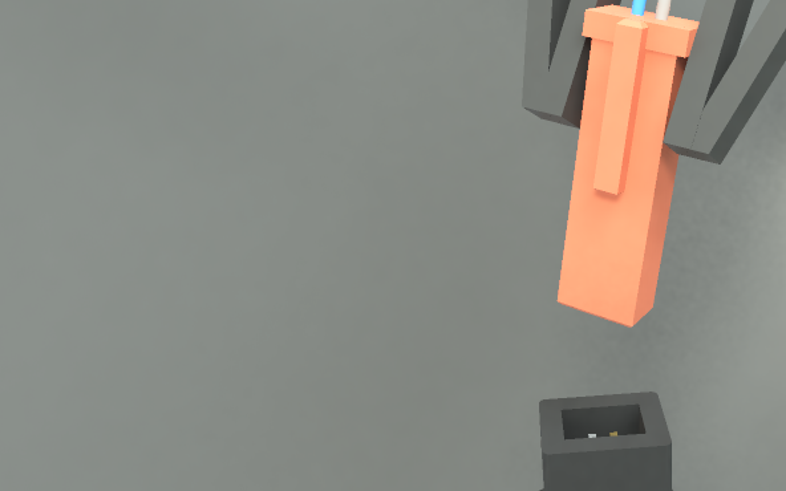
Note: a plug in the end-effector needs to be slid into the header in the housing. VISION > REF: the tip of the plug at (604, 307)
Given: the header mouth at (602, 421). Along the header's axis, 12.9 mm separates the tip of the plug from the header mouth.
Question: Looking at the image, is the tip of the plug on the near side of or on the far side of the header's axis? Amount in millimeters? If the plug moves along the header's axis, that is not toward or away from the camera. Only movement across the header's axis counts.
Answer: 2.4 mm to the near side
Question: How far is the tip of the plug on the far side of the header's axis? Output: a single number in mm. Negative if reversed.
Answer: -2.4
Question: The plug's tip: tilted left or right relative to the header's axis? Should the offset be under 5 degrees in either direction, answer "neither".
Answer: left
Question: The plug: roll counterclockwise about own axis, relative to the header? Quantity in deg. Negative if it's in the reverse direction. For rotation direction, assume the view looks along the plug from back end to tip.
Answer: -31
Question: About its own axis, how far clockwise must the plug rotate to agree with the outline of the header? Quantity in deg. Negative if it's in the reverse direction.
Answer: -31
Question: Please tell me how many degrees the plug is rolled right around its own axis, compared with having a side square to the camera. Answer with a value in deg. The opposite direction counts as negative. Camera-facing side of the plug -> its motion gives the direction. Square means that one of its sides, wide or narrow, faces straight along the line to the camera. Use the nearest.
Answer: -21
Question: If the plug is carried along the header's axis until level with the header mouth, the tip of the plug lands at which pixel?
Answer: (608, 435)
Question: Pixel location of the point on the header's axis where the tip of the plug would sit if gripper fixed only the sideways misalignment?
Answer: (598, 295)
